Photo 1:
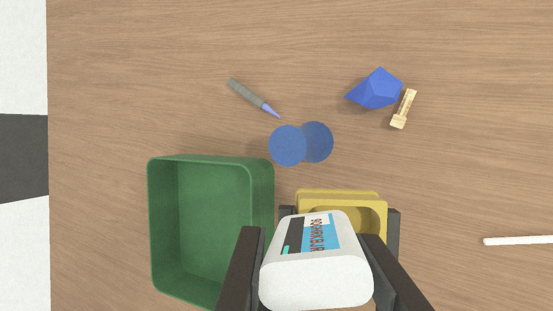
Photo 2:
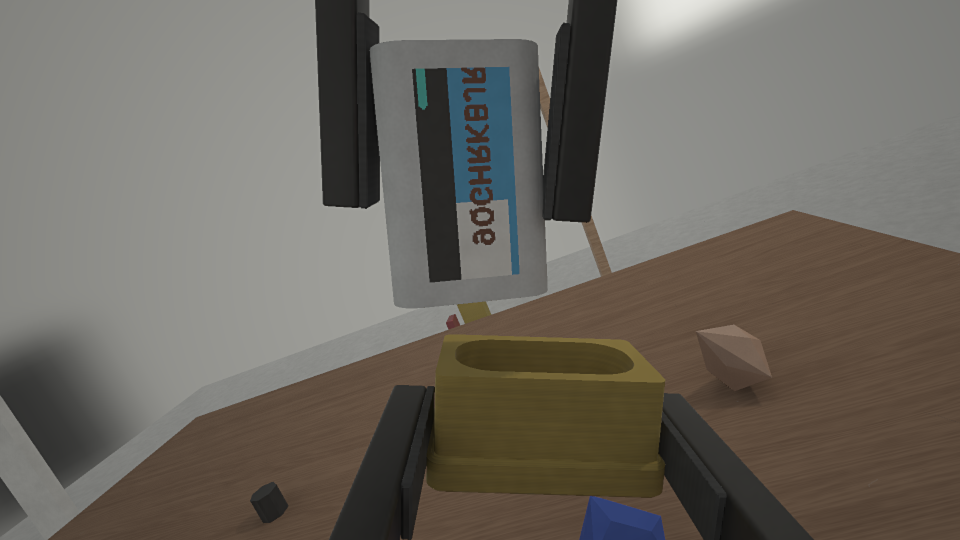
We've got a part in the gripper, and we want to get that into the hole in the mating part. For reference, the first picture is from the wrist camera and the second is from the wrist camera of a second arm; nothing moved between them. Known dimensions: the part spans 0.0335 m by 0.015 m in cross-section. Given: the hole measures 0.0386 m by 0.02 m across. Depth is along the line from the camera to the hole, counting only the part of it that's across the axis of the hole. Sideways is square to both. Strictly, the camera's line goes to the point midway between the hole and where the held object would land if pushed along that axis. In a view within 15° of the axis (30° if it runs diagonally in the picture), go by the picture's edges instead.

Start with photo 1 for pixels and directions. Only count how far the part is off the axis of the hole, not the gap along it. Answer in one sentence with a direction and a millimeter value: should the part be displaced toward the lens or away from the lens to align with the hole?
It should be displaced 9.0 mm away from the lens.
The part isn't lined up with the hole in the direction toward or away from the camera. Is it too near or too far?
Too near
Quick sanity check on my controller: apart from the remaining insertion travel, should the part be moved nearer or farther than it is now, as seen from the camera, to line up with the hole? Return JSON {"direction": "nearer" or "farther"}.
{"direction": "farther"}
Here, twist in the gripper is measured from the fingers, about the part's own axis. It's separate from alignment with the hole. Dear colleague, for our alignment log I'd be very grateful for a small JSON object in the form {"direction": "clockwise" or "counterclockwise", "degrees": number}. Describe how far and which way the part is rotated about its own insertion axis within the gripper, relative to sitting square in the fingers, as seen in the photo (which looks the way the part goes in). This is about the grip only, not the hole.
{"direction": "counterclockwise", "degrees": 13}
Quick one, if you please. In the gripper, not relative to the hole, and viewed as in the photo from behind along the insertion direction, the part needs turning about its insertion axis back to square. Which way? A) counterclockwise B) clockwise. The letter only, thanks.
B
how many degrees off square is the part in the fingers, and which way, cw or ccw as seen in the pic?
13° ccw
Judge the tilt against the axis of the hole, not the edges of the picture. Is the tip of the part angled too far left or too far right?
Too far right
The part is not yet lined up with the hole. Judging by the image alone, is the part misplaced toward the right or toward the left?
Toward the left
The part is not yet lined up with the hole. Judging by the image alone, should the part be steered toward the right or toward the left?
Toward the right
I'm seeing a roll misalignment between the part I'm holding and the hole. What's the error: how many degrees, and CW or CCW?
10° CCW
